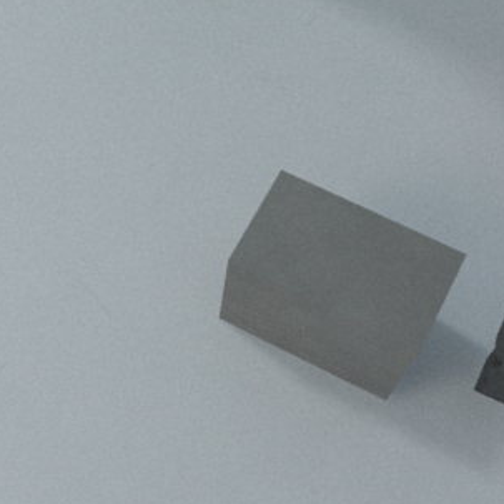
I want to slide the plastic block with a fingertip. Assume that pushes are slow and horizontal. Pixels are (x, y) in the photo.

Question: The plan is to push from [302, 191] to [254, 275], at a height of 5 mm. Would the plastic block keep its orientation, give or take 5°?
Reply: No.
